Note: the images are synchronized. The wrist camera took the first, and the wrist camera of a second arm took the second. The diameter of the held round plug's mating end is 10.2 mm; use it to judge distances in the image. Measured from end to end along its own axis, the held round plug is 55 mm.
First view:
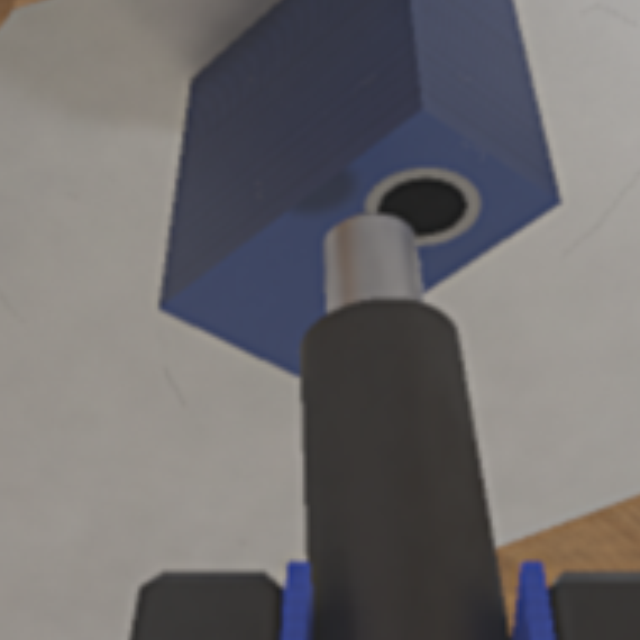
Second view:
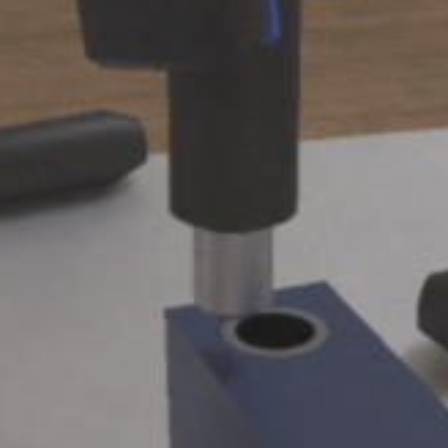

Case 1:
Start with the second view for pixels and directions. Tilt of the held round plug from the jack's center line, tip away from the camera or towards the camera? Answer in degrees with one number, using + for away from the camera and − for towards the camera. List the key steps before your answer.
Tip at (232, 308)
30 mm back along its center line: (233, 85)
If it were straight, that would be at (228, 89)
The difference has a component of 3.5 px away from the camera
At about 2.87 px/mm, that's 3.5 / 2.87 = 1.2 mm
Its rear end leans asin(1.2 / 30) = 2° that way, so its tip points towards the camera
Answer: -2

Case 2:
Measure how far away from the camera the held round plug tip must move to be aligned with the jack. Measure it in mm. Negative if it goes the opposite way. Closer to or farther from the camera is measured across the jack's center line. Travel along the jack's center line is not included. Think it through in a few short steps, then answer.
The second view: tip at (232, 308), jack at (275, 331)
The first view: tip at (368, 233), jack at (422, 207)
Let g be the gap along the axis, d the offset away from the second view's camera, and s the offset to the right in the second view
s ≈ -5.4 mm
In the second view it looks 2.9 mm out along the axis: 0.88 g + 0.47 d + 0.01 s = 2.9
In the first view it looks -6.3 mm across the axis (right is positive): 0.94 d + 0.34 s = -6.3
Solving: g = 5.9 mm, d = -4.7 mm
Answer: 4.7

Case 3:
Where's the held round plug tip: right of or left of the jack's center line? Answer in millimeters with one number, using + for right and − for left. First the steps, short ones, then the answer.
Tip at (232, 308), jack at (275, 331)
Gap along the axis ≈ 5.8 mm
Pushed straight in, it lands at (233, 348)
Its miss has a component of 41.9 px left
Scale that way ≈ 7.73 px/mm
Offset = 41.9 / 7.73 = 5.4 mm
Answer: -5.4

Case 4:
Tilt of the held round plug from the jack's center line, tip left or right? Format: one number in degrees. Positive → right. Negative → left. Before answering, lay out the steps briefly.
Tip at (232, 308)
30 mm back along its center line: (233, 85)
If it were straight, that would be at (228, 89)
The difference has a component of 4.8 px right
At about 8.23 px/mm, that's 4.8 / 8.23 = 0.6 mm
Its rear end leans asin(0.6 / 30) = 1° that way, so its tip points left
Answer: -1
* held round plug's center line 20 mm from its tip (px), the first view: (385, 403)
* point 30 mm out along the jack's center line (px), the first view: (448, 460)
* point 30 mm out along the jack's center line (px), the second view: (273, 118)
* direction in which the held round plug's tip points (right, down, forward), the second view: [0.05, 0.94, 0.35]
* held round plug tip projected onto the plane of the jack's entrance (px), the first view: (366, 193)

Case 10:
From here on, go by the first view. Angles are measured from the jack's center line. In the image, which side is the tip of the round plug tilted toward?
Left

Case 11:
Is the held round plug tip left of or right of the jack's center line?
left

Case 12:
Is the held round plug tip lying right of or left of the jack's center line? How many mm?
6.4 mm left

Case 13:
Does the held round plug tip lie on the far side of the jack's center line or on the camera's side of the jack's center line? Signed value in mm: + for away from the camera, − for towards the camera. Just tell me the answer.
-3.3

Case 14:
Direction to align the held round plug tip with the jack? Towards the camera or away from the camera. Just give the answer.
away
